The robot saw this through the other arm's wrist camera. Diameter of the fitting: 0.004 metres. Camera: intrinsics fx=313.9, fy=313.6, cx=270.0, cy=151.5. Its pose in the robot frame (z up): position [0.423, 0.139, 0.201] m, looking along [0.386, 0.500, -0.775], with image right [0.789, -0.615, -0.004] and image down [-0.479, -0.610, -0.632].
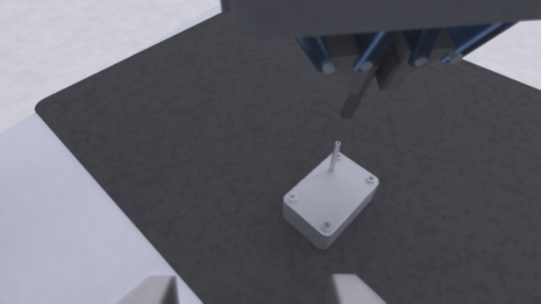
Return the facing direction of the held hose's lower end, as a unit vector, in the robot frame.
[0.13, 0.23, -0.97]
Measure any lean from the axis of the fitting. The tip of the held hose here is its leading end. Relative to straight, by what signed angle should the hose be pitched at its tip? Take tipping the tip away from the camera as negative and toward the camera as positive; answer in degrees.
+14°
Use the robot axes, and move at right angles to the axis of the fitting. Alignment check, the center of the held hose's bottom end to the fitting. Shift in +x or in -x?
-x
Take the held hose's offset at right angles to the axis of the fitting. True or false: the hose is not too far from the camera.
False
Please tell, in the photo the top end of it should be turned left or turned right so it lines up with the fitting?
left
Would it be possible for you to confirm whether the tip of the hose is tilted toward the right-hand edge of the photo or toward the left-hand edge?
It is tilted toward the left-hand edge.
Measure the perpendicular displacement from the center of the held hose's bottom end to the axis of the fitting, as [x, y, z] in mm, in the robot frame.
[-4.7, -2.5, 0.0]
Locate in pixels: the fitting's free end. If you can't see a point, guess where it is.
[338, 143]
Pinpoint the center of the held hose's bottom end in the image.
[346, 114]
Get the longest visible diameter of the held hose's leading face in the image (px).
13 px
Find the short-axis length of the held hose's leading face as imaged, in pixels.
11 px
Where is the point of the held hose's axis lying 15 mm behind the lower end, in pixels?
[353, 99]
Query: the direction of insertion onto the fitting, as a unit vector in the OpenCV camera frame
[0.00, 0.63, 0.78]
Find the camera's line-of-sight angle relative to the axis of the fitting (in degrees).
42°
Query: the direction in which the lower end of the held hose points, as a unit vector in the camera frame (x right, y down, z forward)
[-0.04, 0.41, 0.91]
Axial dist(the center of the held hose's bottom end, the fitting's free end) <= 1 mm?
no
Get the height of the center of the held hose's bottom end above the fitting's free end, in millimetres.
20.7 mm
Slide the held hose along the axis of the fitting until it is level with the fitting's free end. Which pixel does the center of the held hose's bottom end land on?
[340, 137]
